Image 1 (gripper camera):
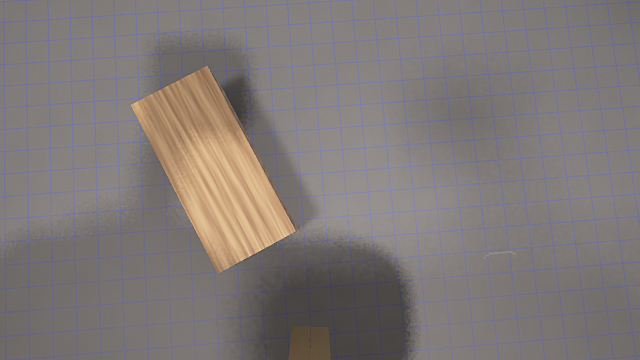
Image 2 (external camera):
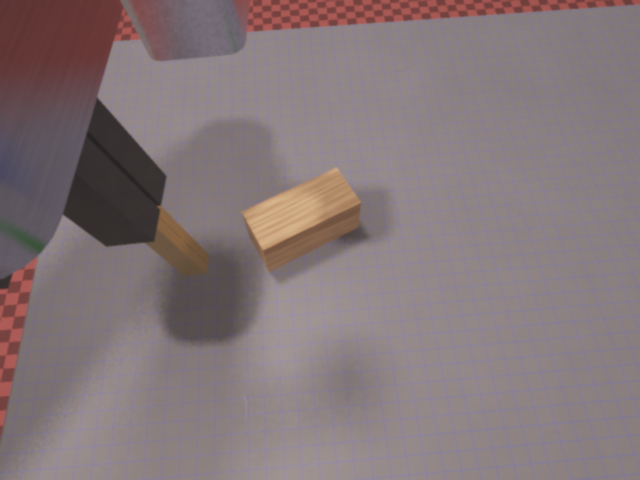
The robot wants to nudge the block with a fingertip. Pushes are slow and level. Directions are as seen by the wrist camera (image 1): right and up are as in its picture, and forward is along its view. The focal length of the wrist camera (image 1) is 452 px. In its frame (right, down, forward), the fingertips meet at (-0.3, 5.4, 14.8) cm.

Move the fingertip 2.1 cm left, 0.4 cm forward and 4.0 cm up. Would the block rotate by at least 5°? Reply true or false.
false
